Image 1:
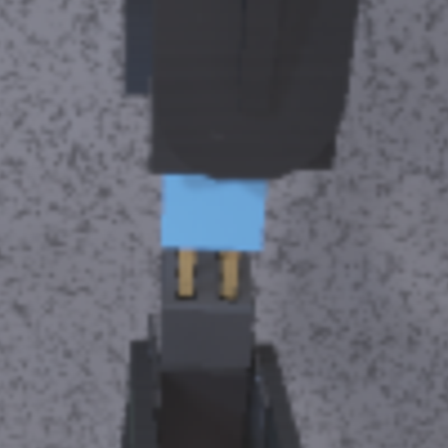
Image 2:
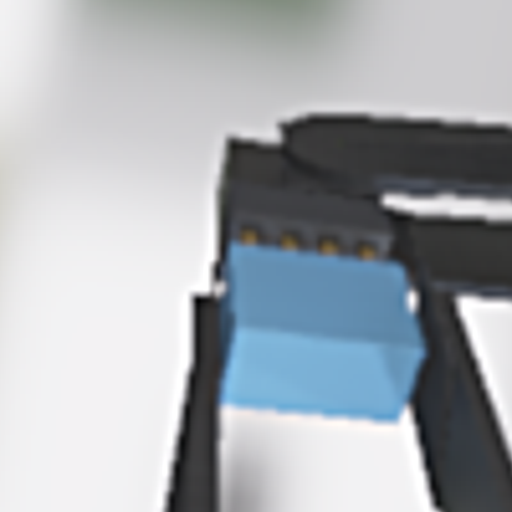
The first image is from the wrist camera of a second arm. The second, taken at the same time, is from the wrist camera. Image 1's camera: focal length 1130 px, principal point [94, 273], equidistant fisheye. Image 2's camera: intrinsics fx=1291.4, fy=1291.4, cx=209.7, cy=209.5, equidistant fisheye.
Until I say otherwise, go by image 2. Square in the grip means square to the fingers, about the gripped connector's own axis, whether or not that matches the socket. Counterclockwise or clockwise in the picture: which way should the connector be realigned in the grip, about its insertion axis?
counterclockwise
